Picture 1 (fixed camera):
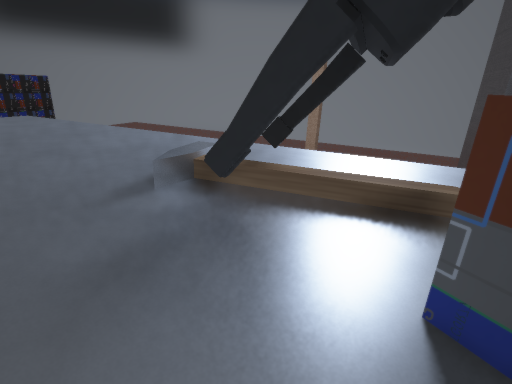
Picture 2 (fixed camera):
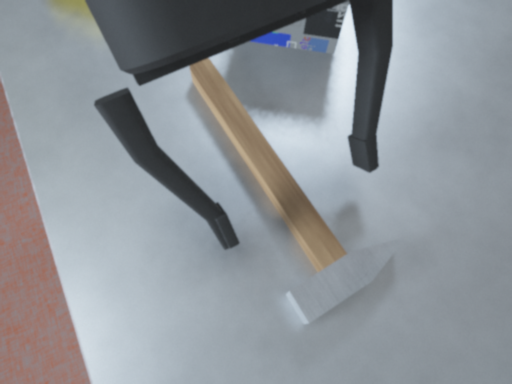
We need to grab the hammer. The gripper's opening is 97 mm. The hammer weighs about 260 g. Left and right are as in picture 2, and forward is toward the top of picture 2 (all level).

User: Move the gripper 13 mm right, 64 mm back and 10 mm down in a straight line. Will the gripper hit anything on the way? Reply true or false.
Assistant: true
